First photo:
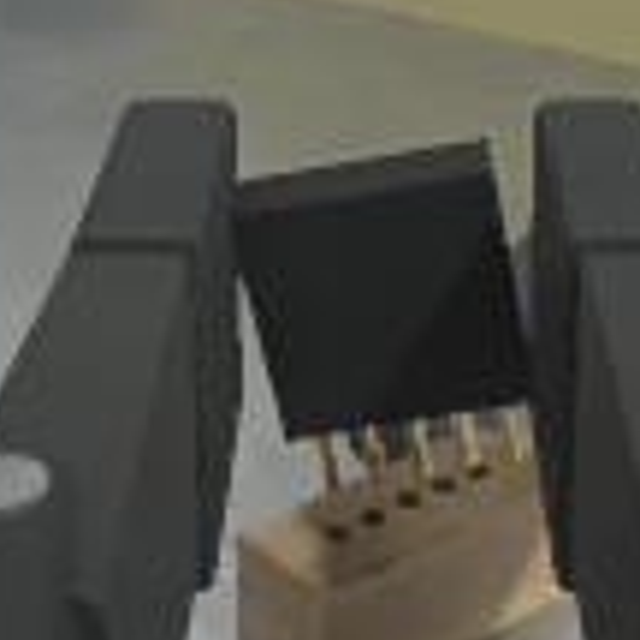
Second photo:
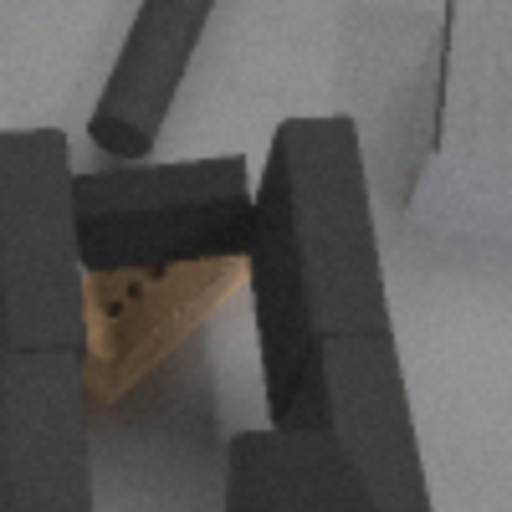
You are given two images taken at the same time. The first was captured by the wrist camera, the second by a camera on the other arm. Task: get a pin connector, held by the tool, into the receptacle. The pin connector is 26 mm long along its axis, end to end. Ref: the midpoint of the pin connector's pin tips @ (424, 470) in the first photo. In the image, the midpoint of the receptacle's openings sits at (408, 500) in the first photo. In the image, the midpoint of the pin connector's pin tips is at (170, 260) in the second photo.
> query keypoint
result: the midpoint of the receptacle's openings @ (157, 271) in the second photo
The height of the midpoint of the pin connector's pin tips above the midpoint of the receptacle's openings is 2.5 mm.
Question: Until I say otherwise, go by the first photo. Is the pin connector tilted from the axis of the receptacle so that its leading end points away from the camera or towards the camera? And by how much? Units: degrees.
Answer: 10° away
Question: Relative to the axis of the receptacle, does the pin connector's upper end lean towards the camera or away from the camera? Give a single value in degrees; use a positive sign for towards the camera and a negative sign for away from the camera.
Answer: 10
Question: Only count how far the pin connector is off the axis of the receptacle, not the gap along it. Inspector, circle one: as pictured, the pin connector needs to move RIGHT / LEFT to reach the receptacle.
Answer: Left
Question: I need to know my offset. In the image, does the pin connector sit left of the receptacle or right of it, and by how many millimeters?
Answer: Right of it, 1 mm
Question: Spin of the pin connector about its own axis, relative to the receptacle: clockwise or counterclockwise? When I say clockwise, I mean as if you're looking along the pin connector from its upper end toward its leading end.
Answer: Clockwise
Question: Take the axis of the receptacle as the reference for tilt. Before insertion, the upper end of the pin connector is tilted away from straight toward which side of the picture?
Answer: Left
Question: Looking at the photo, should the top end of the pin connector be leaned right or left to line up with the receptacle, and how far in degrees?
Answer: Right, 11°
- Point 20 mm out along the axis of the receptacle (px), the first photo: (409, 253)
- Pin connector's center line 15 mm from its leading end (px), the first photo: (387, 306)
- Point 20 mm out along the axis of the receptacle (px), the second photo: (177, 183)
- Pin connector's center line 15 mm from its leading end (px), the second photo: (162, 219)
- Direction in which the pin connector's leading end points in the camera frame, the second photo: [0.14, 0.24, 0.96]
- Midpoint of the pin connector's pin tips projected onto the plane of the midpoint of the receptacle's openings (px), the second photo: (167, 271)
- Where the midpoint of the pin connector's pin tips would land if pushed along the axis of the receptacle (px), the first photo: (424, 500)
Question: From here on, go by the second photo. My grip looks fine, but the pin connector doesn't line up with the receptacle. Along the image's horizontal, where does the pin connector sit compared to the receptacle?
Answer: To the right of it.
